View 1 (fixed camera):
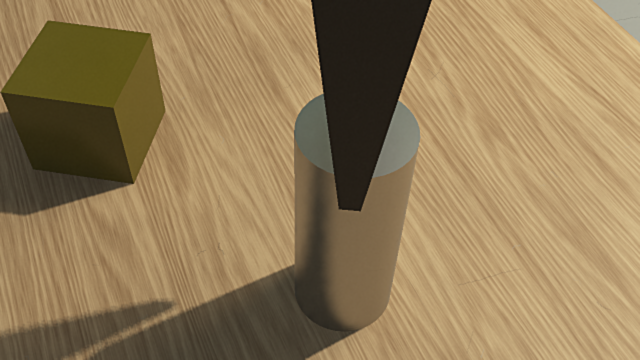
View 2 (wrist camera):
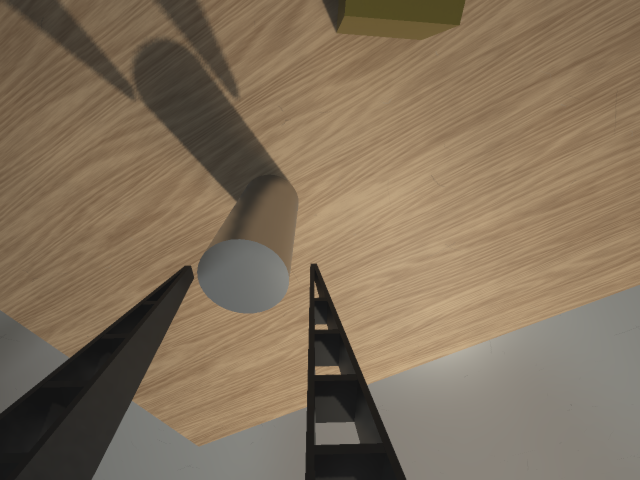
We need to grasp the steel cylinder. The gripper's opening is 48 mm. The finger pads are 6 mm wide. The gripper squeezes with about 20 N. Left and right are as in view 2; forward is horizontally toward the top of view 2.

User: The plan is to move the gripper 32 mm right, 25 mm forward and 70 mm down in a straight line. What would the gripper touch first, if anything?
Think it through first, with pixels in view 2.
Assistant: Path of the gripper's tip: (251, 270) to (323, 165)
Height above the table: 79 mm to 9 mm
After 10 mm, a finger hits the steel cylinder at (209, 258).
Answer: The steel cylinder
